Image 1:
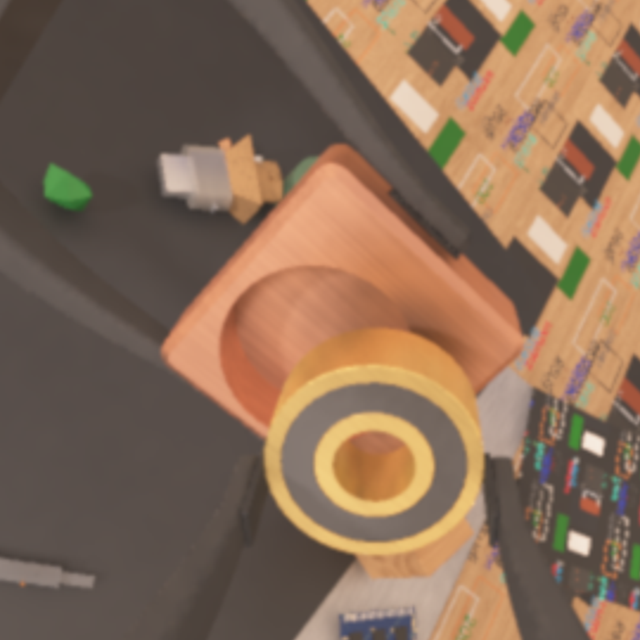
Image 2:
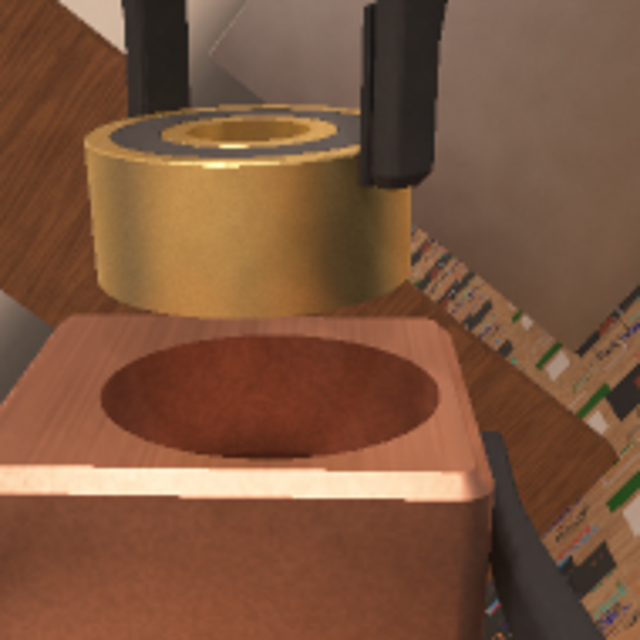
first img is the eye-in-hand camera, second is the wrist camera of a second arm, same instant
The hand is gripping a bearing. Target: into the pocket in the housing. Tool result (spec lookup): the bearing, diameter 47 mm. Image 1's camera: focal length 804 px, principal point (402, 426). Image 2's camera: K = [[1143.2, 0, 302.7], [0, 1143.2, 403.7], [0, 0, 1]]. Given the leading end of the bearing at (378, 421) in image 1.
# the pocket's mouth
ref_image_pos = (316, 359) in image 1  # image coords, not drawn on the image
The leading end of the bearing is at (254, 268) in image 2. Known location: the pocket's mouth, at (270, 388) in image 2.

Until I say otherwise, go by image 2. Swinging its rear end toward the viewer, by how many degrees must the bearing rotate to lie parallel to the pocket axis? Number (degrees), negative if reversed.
-1
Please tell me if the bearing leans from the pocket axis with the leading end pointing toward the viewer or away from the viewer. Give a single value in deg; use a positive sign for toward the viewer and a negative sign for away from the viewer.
-1
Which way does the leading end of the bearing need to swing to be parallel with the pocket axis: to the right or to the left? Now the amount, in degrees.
2 deg left
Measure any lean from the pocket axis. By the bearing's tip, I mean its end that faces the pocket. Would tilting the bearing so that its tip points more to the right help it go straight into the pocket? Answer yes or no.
no
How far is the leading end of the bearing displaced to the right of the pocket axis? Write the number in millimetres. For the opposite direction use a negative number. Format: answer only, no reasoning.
-2
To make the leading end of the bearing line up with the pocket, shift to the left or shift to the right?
Right
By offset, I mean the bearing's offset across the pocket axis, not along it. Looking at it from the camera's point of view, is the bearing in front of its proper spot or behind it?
behind
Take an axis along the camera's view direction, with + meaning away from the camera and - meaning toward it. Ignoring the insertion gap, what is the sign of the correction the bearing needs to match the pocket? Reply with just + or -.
-
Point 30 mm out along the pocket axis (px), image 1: (301, 421)
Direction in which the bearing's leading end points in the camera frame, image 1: [0.02, -0.47, 0.88]
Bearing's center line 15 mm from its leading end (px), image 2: (250, 169)
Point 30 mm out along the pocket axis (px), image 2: (269, 175)
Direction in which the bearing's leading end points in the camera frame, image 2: [0.02, 0.92, 0.40]
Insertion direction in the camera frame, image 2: [0.00, 0.93, 0.38]
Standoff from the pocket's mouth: 13 mm
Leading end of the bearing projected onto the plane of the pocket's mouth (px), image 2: (255, 346)
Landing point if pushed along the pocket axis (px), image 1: (380, 396)
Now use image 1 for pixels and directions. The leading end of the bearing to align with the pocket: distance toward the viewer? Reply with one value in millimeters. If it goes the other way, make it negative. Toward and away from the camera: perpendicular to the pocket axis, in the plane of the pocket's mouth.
7
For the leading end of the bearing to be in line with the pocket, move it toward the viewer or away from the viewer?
Toward
